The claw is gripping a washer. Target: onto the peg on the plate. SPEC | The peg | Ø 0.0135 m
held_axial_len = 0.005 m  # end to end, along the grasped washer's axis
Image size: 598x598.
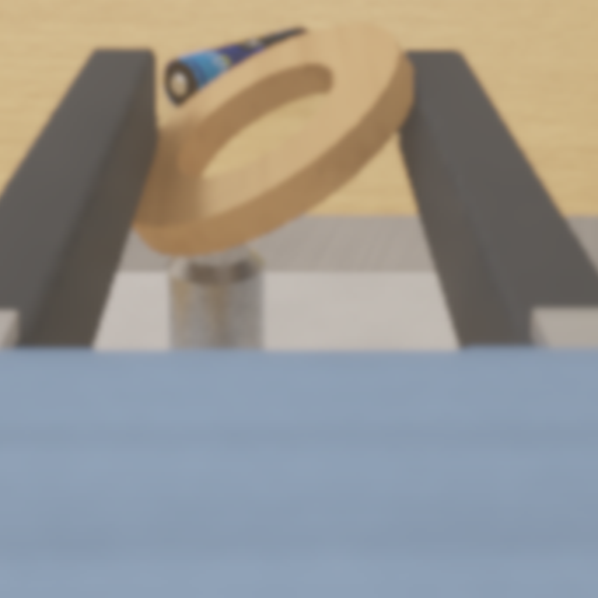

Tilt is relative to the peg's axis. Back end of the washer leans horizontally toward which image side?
Left

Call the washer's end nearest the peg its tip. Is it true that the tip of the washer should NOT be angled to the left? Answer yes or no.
no

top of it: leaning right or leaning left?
left

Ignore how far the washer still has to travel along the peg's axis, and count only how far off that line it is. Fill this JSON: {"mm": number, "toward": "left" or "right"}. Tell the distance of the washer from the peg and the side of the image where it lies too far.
{"mm": 8.0, "toward": "right"}

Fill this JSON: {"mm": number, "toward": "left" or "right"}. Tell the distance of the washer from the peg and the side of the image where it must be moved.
{"mm": 8.0, "toward": "left"}

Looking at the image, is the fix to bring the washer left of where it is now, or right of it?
The fix is to bring it left.

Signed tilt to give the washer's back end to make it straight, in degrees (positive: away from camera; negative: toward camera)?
+8.6°

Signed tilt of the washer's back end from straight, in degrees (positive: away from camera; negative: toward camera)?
-8.6°
